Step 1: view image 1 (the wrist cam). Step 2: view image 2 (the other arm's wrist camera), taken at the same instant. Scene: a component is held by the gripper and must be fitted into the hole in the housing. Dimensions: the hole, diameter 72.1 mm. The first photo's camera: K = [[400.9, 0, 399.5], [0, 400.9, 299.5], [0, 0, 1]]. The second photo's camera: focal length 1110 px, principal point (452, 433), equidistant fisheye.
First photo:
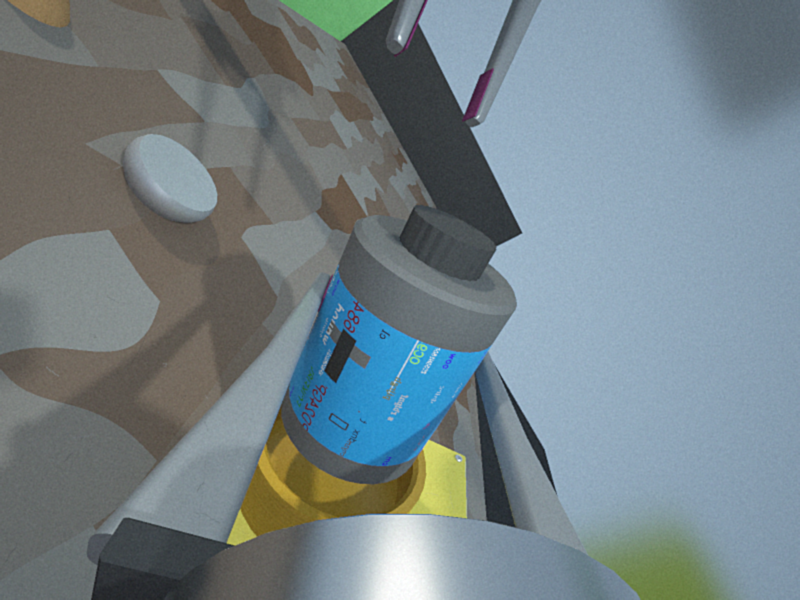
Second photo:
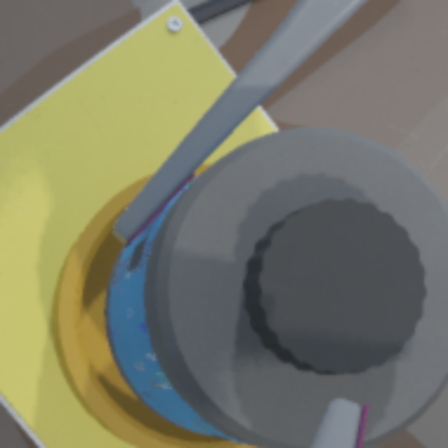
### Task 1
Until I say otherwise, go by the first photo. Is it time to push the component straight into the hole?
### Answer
Yes. It's lined up and straight, so slide it straight in.

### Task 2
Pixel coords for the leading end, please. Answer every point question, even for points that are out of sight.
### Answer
(351, 421)

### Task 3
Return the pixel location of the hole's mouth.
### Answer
(345, 439)

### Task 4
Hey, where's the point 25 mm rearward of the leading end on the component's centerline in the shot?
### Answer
(373, 381)

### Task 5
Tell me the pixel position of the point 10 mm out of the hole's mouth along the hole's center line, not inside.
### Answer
(353, 424)

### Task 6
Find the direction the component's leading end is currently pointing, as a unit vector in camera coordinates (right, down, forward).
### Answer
[-0.41, 0.81, 0.41]

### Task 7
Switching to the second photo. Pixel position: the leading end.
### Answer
(223, 313)

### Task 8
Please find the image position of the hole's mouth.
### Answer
(209, 313)

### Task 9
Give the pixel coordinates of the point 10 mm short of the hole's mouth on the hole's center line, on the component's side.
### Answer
(217, 311)

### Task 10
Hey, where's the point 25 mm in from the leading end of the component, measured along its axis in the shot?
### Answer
(245, 308)

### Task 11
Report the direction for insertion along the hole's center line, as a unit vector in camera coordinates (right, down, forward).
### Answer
[-0.42, -0.05, 0.91]

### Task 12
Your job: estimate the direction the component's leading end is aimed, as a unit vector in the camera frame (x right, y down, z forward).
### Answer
[-0.42, -0.05, 0.91]

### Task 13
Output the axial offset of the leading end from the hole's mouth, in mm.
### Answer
11.7

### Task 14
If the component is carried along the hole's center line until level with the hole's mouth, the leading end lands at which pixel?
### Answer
(214, 315)

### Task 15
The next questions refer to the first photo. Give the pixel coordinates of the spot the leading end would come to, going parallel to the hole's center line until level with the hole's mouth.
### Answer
(342, 439)
